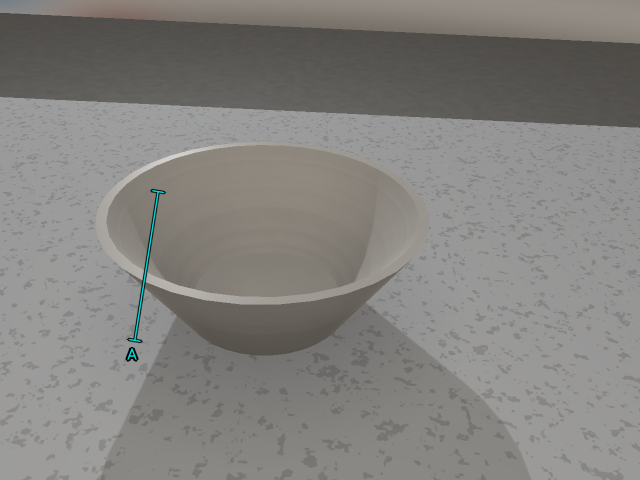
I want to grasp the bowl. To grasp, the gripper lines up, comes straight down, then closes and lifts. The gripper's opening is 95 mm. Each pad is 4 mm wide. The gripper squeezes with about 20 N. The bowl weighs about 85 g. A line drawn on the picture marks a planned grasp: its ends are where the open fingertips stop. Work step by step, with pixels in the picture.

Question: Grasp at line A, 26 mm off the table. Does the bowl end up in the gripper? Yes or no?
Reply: Open fingertips: [158, 191] and [134, 340]
Way in: clear.
The fingers overlap it by 17 mm from their tips.
They meet a corner or a slope.
That's too steep for friction to hold.
Answer: No
